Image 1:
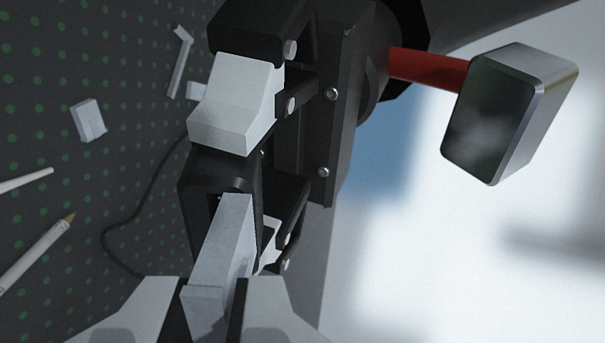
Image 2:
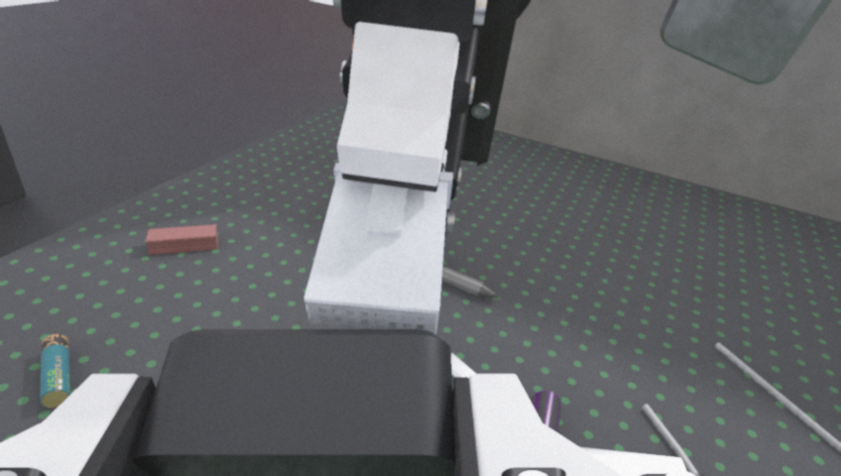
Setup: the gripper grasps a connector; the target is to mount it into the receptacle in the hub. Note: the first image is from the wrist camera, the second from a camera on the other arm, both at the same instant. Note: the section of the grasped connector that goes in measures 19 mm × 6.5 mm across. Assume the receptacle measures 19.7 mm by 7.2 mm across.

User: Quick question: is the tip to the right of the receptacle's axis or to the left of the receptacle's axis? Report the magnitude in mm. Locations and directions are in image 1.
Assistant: 4.0 mm right
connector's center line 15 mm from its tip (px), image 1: [226, 272]
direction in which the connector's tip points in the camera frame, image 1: [0.08, -0.58, 0.81]
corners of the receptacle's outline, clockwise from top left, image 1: [205, 193], [236, 194], [241, 247], [214, 246]
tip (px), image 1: [241, 223]
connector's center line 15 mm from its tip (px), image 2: [384, 239]
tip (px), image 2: [371, 318]
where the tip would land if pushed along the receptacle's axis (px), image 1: [242, 215]
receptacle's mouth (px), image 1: [225, 222]
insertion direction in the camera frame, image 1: [0.01, -0.65, 0.76]

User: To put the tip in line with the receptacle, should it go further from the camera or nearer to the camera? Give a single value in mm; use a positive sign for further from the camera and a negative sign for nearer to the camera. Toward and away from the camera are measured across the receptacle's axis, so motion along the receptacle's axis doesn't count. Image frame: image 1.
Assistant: 3.5

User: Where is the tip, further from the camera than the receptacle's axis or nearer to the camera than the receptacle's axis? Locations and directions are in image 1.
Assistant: nearer
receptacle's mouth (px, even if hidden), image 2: [355, 347]

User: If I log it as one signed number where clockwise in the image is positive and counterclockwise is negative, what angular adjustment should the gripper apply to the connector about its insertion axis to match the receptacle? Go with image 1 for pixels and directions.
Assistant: 2°

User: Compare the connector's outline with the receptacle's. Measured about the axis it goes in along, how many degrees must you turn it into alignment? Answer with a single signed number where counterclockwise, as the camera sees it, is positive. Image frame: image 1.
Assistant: -2 degrees

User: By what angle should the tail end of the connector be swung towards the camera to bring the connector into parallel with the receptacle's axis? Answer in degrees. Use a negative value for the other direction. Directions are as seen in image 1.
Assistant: -4

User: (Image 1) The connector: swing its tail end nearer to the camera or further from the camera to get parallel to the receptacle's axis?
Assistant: further

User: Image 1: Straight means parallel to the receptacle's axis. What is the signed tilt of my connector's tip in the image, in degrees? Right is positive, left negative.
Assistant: 5°

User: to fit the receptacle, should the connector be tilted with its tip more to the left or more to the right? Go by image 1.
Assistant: left
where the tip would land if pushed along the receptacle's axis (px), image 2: [371, 333]

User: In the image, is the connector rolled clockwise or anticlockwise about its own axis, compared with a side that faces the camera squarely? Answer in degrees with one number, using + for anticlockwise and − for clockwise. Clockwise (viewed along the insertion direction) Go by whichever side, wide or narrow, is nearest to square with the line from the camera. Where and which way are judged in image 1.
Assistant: 17
